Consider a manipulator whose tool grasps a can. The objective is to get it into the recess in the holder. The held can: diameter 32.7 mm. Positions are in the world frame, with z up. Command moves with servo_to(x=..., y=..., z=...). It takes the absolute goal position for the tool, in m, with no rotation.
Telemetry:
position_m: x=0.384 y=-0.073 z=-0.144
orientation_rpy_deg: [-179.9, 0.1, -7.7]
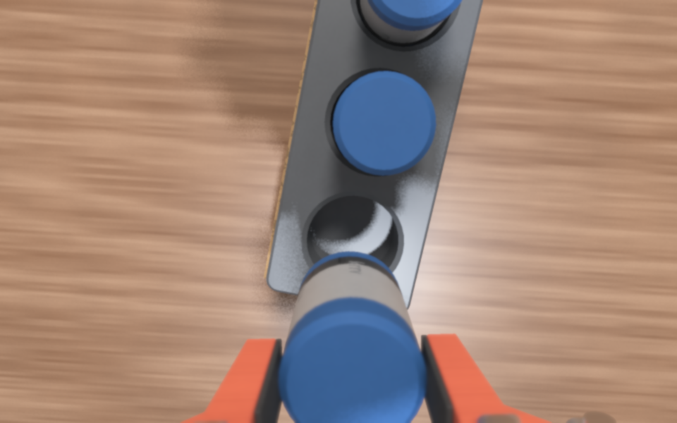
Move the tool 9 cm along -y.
servo_to(x=0.384, y=-0.163, z=-0.144)

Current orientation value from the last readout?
[-179.9, 0.1, -7.7]
